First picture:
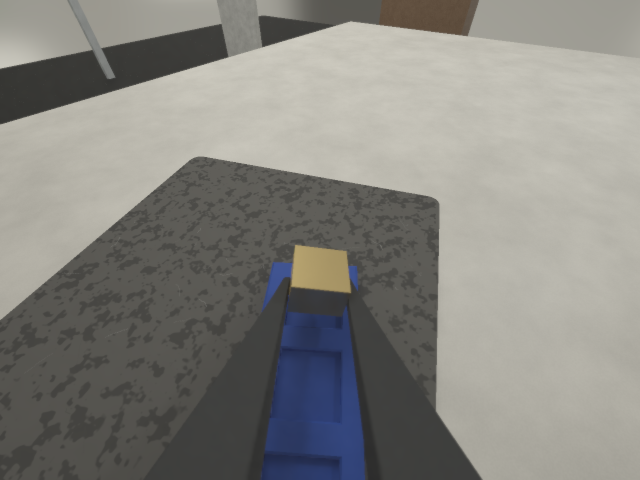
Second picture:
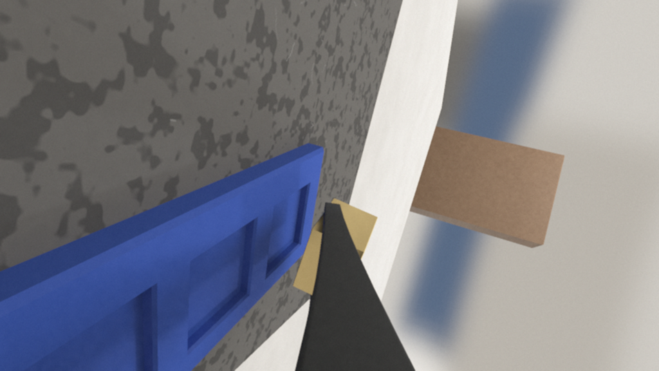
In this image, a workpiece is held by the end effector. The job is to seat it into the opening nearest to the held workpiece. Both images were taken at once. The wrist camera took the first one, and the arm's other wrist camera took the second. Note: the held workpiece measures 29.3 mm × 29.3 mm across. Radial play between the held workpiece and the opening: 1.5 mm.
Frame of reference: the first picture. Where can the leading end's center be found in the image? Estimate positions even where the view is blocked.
(315, 292)
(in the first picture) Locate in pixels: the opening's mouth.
(314, 301)
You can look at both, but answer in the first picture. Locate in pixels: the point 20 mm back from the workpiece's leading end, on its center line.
(320, 268)
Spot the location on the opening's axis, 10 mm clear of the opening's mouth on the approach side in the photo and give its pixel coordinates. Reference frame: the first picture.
(314, 292)
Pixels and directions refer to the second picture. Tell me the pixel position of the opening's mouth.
(289, 228)
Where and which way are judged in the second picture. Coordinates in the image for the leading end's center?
(313, 239)
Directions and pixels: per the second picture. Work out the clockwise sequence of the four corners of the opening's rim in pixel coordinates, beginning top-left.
(274, 207), (309, 184), (300, 244), (266, 277)
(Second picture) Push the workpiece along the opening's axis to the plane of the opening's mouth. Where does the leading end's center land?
(287, 230)
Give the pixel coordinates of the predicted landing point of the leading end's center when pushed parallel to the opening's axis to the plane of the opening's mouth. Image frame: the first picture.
(315, 303)
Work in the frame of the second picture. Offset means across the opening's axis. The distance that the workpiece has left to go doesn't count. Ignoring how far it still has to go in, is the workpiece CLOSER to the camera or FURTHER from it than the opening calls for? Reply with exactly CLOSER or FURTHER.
CLOSER
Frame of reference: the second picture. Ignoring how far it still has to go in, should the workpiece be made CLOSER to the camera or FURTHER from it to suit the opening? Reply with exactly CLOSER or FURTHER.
FURTHER
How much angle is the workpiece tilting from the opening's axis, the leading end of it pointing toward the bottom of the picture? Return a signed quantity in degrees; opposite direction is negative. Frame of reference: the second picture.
-5
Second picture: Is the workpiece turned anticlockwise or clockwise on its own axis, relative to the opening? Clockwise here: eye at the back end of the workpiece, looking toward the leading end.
Anticlockwise
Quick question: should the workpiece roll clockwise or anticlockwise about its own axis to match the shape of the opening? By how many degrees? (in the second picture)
Clockwise, 3°
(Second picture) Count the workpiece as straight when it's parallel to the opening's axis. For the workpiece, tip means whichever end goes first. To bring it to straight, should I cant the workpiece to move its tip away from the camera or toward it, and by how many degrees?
Tip away from the camera, 10°
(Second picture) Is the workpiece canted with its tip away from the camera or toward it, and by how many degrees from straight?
Tip toward the camera, 10°
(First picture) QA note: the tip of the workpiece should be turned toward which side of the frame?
Right
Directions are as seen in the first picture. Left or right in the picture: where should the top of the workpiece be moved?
Left
